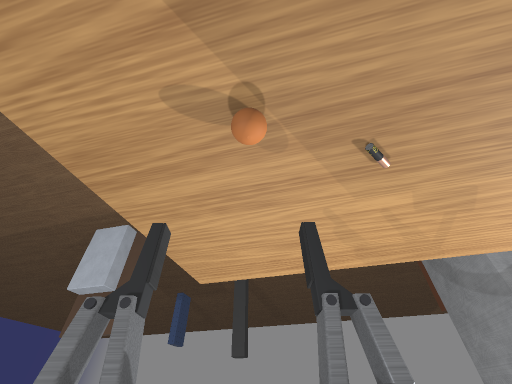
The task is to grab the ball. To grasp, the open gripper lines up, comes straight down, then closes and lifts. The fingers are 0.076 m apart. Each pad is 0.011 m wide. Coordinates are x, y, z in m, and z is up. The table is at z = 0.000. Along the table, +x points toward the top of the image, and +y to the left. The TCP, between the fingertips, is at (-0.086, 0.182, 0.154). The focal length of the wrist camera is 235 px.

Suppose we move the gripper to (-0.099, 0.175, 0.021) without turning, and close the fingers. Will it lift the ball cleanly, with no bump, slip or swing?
Yes.

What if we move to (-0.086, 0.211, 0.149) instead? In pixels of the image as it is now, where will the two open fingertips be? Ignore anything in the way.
(121, 221) and (250, 220)

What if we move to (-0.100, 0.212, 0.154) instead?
(125, 240) and (248, 239)
